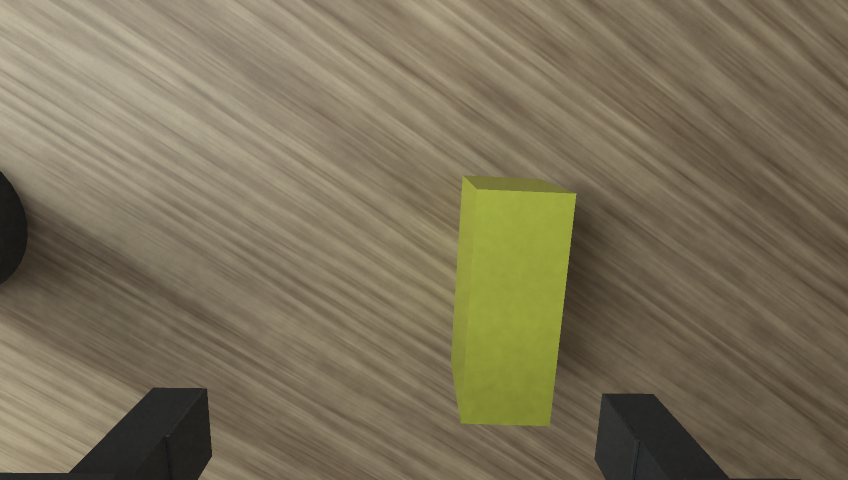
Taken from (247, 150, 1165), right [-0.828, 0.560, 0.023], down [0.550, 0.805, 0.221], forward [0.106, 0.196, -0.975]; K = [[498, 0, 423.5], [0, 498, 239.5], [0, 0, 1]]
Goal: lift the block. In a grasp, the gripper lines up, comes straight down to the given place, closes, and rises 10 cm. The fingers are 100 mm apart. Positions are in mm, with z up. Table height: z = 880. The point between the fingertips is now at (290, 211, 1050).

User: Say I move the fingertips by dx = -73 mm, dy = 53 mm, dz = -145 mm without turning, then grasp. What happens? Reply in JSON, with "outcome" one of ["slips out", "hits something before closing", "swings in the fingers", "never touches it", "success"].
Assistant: {"outcome": "hits something before closing"}

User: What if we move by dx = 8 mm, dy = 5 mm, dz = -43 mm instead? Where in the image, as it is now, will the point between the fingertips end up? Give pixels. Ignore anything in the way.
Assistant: (395, 374)

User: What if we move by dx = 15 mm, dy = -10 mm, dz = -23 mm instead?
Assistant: (346, 381)
